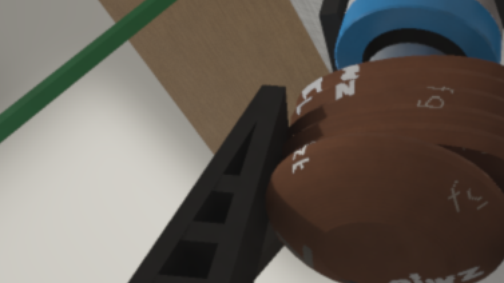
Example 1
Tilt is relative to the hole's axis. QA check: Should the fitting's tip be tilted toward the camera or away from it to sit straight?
The tip should be tilted 2° toward the camera.
